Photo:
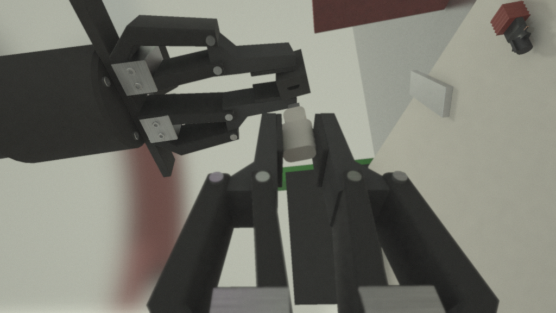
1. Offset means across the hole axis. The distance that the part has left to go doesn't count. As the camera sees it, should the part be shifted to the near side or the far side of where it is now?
the near side
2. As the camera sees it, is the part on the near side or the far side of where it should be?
the far side
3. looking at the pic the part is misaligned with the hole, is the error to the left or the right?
to the left
